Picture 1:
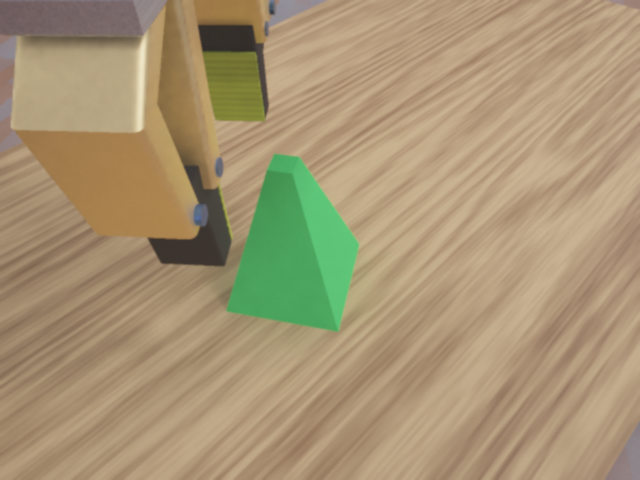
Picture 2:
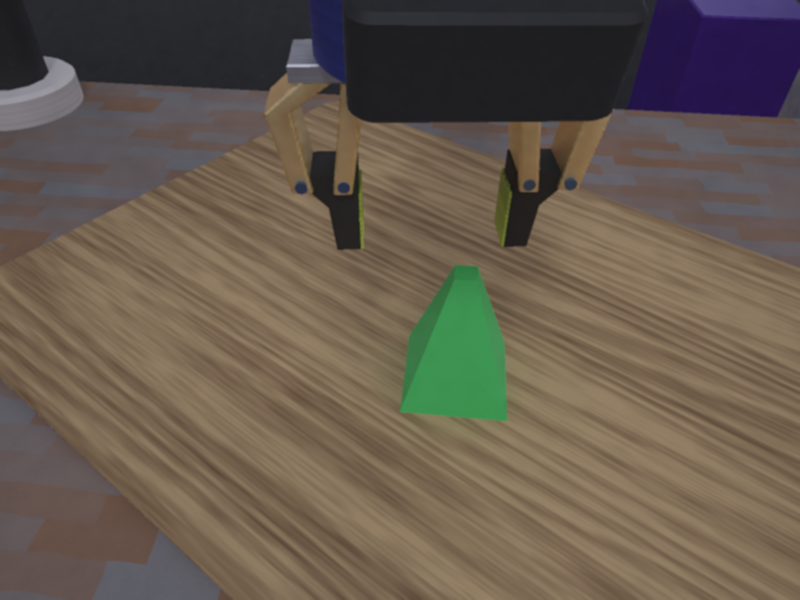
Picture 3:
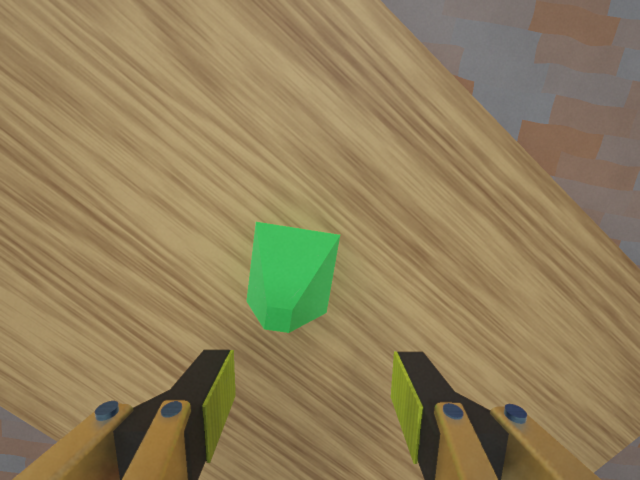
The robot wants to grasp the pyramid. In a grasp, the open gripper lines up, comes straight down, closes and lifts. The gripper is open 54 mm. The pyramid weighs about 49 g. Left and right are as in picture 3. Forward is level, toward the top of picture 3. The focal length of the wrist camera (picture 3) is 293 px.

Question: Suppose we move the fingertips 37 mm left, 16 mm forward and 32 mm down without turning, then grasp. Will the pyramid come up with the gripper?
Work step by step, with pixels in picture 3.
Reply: Open fingertips: (166, 293) and (290, 295)
Their height above the table: 36 mm
Way in: a finger hits the pyramid at (284, 332).
Answer: No.

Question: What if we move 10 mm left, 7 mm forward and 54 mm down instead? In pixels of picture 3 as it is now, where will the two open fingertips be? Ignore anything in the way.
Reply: (243, 293) and (347, 295)

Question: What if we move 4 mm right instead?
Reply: (246, 372) and (403, 374)

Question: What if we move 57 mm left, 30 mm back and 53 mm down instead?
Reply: (160, 359) and (260, 360)

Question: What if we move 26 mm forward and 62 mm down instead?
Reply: (264, 255) and (365, 256)

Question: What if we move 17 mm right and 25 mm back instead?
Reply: (286, 434) and (435, 435)

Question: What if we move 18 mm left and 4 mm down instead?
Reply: (186, 366) and (338, 368)
